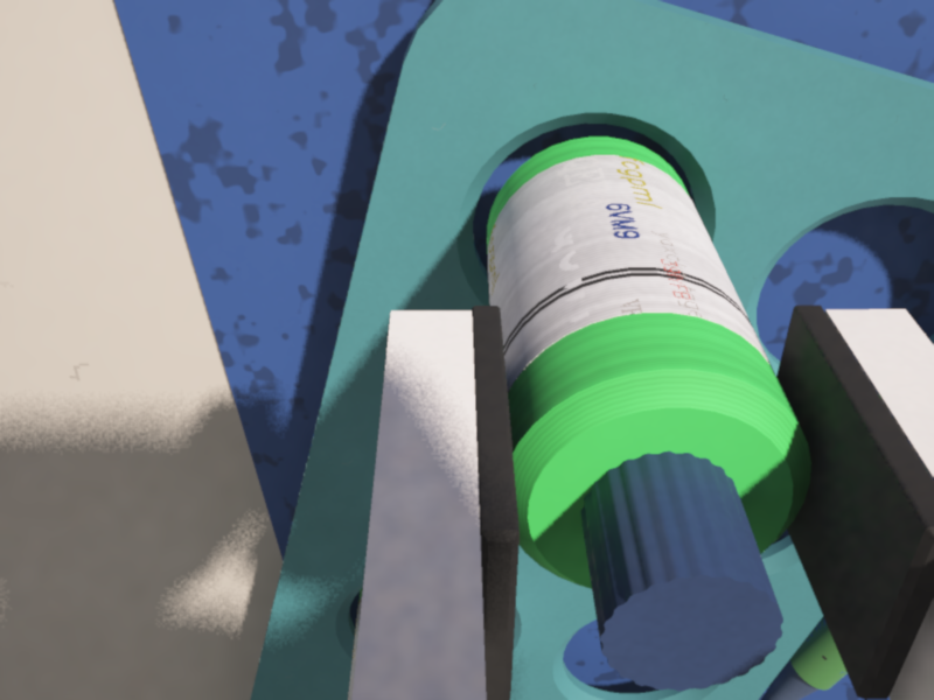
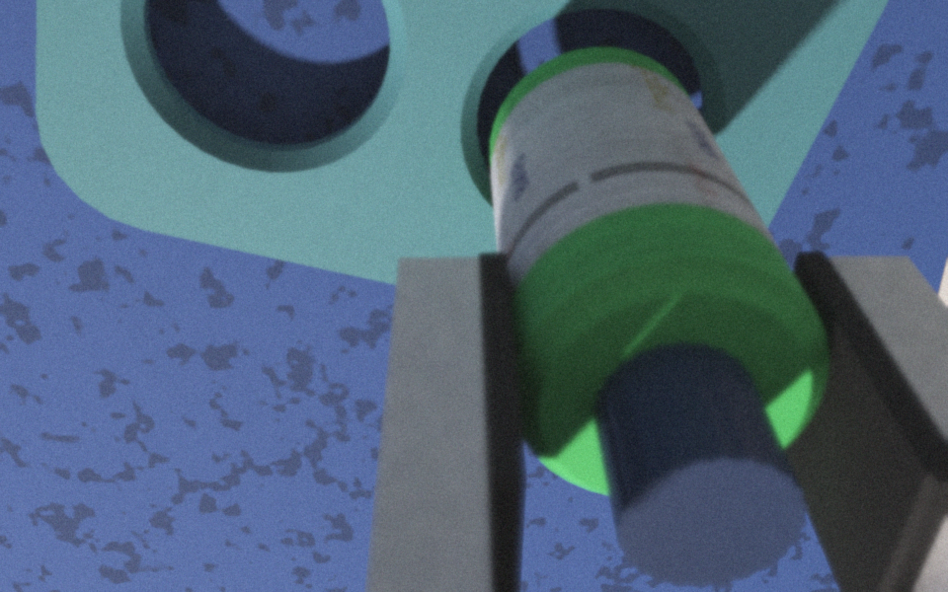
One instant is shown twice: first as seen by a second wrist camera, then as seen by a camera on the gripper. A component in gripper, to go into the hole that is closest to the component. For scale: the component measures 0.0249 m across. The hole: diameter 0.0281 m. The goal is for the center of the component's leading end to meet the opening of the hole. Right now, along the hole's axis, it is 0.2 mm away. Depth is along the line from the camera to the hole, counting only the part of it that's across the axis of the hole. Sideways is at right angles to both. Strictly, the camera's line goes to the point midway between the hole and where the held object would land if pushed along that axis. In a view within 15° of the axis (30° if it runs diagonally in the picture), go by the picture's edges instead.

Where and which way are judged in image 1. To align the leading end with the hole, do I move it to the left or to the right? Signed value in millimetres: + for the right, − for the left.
-1
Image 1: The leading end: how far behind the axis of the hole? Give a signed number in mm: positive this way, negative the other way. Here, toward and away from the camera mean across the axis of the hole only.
-1
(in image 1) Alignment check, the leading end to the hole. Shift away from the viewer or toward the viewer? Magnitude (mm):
Away, 1 mm
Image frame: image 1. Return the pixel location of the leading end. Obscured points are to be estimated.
(587, 226)
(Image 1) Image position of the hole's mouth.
(585, 237)
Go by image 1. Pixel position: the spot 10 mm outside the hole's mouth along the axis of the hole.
(595, 278)
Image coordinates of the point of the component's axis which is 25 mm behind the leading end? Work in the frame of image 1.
(616, 342)
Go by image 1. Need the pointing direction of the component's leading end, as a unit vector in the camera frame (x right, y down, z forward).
[-0.01, -0.57, 0.82]
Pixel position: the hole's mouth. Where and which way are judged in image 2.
(592, 129)
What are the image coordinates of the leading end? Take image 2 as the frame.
(591, 141)
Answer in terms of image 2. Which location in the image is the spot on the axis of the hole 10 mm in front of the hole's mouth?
(604, 166)
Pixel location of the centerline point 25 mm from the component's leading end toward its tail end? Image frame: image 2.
(624, 247)
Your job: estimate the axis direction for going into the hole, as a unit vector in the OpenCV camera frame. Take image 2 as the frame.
[-0.02, -0.56, 0.83]
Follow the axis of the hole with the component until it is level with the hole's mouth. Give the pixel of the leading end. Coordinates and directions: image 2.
(591, 141)
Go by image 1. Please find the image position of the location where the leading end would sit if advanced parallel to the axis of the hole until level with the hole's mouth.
(587, 226)
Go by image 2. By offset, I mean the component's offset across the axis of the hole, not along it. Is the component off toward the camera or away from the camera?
away from the camera
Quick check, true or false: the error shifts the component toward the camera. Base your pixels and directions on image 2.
False
